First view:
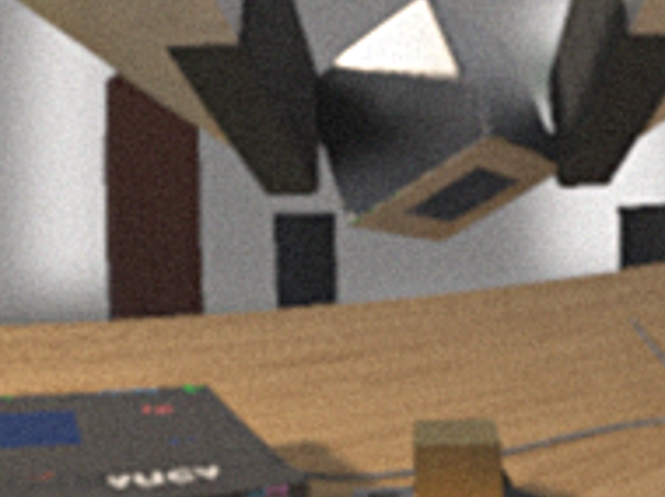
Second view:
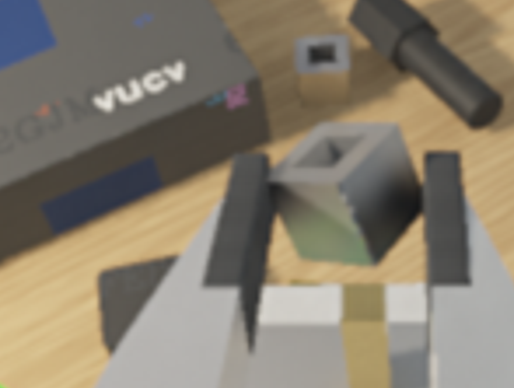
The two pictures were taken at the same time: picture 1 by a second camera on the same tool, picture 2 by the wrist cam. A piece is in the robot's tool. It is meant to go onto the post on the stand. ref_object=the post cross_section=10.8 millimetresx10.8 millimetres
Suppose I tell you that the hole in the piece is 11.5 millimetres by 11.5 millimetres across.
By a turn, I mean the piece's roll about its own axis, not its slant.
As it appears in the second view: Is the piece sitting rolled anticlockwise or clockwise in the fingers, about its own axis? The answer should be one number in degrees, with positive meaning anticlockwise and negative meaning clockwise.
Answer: -34

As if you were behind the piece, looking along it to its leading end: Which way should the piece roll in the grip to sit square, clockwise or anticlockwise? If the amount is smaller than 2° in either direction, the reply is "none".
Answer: Anticlockwise

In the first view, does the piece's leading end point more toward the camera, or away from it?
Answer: Toward

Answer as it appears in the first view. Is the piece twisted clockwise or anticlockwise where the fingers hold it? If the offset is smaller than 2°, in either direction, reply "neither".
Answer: Anticlockwise

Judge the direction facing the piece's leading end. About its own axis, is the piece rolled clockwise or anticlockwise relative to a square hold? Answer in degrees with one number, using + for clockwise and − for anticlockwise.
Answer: -34
